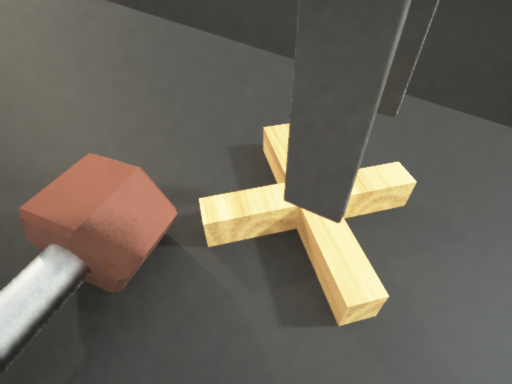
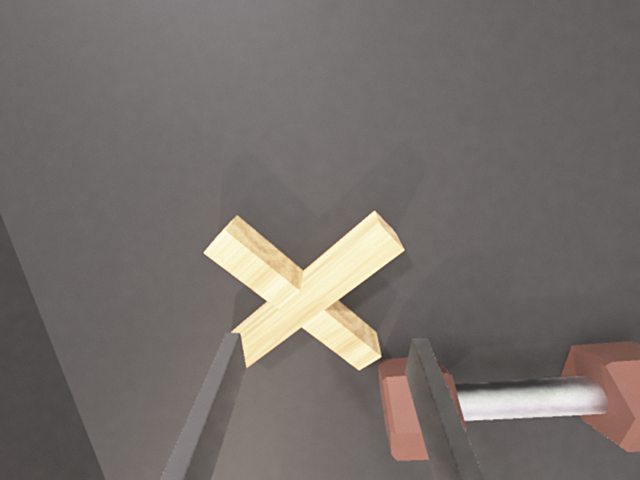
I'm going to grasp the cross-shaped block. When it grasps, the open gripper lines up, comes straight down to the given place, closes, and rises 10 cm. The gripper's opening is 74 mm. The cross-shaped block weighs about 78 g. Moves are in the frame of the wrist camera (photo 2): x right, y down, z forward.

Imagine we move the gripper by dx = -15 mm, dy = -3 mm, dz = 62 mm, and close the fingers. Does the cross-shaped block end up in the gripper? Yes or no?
Yes
